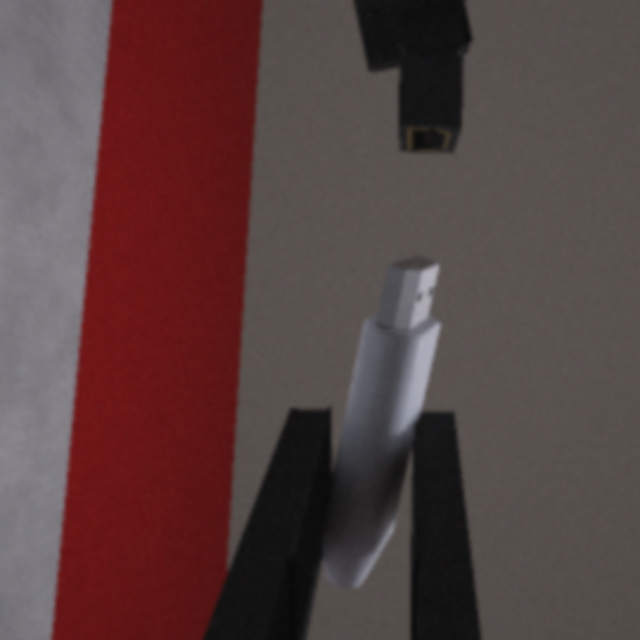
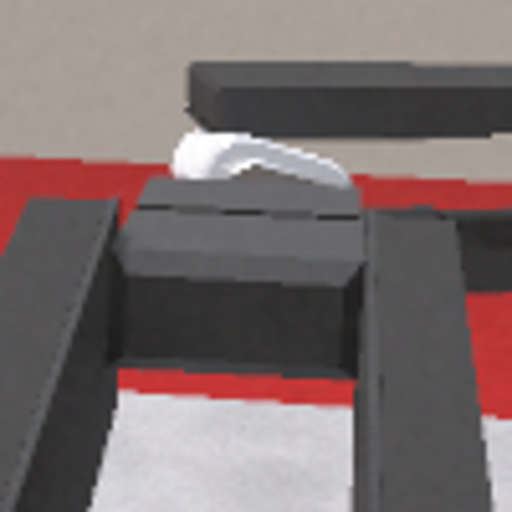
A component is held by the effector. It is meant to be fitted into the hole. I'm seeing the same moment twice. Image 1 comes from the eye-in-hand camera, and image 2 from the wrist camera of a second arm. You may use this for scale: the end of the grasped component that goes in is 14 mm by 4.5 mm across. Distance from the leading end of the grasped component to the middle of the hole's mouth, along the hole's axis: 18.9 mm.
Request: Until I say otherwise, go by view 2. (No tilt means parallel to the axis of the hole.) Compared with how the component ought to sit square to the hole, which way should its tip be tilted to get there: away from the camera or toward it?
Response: Away from the camera

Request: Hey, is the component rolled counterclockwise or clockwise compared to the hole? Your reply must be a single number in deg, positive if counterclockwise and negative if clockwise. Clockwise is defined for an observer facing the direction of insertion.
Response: 15

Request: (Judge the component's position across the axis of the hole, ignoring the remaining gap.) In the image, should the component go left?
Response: Yes

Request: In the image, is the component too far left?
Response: No

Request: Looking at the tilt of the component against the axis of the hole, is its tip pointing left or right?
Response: Right
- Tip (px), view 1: [417, 262]
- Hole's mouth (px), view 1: [428, 140]
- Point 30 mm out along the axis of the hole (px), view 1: [423, 336]
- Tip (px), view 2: [294, 195]
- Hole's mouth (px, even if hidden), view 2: [253, 231]
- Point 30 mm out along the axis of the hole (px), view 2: [269, 157]
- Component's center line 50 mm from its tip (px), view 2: [231, 172]
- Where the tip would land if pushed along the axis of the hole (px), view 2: [287, 247]
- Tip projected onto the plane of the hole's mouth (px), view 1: [420, 135]

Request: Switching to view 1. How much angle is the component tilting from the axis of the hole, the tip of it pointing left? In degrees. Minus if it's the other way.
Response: -11

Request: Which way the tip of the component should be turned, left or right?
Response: It should be turned to the left.
